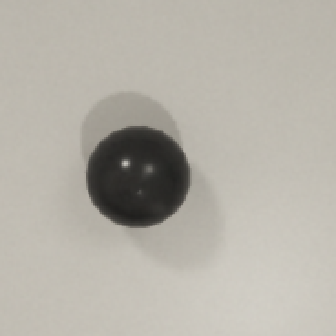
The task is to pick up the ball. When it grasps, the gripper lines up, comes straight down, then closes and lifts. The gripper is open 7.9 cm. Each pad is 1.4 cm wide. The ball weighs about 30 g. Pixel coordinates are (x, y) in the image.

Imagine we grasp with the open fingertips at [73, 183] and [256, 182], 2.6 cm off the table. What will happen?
It's held firmly, and lifts cleanly.
